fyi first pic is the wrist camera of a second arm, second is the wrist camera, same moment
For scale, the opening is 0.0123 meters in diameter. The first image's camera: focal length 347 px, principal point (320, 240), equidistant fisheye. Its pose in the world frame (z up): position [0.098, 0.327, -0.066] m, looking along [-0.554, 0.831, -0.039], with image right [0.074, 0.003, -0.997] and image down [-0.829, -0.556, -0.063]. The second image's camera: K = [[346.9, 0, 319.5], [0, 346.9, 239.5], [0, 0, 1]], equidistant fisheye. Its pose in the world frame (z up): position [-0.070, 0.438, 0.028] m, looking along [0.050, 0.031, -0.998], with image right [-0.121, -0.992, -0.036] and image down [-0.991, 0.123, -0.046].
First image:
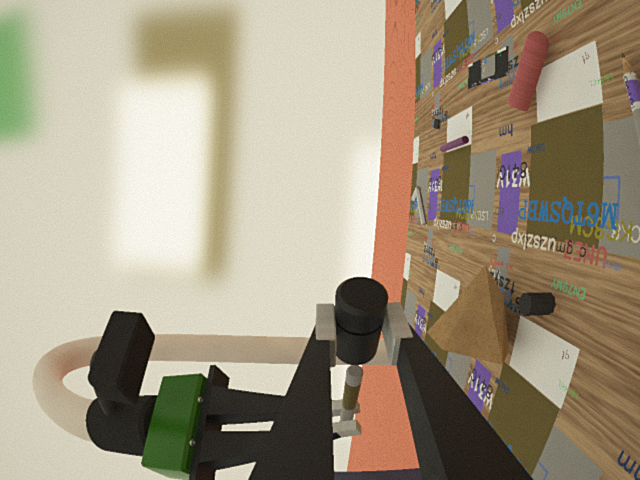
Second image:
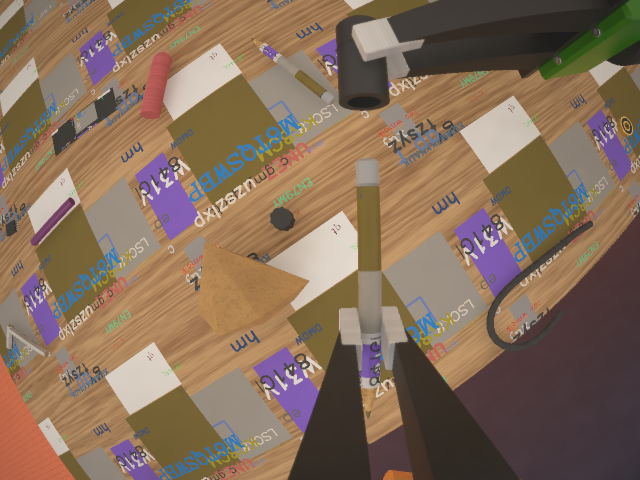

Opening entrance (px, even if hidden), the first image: (355, 346)
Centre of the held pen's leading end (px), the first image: (355, 370)
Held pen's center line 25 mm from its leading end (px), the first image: (351, 392)
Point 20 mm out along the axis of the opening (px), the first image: (351, 369)
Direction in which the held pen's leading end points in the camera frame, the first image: [0.00, -0.77, -0.64]
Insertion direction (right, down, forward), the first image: [0.00, -0.77, -0.64]
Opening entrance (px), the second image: (364, 102)
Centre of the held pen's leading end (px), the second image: (366, 159)
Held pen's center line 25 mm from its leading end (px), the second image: (369, 229)
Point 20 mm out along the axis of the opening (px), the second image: (366, 154)
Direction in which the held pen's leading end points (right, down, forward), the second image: [-0.02, -1.00, -0.03]
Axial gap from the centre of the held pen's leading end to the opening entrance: 21.6 mm
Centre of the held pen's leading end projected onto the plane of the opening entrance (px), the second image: (364, 103)
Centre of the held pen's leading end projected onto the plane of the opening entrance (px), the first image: (358, 346)
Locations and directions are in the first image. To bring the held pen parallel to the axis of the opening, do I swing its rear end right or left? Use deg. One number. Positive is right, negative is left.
0
